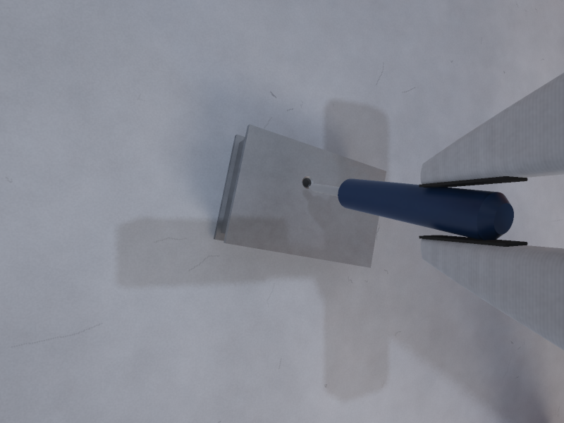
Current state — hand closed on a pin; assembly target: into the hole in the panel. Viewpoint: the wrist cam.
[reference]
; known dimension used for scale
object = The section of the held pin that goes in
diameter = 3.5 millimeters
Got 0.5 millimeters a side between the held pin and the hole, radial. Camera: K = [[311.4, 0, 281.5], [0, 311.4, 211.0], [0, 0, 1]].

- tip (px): x=309, y=186
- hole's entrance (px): x=307, y=182
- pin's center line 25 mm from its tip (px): x=343, y=192
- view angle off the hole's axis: 30.0°
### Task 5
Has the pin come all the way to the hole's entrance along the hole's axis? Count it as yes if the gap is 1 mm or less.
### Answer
no
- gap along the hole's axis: 9 mm
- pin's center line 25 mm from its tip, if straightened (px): x=344, y=181
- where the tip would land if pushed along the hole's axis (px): x=299, y=188
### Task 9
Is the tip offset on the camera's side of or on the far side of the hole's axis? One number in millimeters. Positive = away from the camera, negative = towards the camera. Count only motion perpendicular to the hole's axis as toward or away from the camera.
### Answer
-5
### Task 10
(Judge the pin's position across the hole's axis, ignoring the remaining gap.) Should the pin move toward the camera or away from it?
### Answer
away
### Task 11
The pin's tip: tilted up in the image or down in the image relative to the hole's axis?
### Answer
up
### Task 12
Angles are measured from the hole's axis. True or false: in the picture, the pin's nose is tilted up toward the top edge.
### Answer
True
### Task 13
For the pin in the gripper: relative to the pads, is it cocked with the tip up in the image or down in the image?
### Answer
up
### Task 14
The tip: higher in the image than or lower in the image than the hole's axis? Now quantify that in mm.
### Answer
2 mm lower
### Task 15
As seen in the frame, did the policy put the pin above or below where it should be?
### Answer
Below
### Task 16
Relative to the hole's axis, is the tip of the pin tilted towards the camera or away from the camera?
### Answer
away
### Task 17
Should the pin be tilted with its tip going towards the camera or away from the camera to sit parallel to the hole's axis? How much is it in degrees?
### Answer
1.8° towards
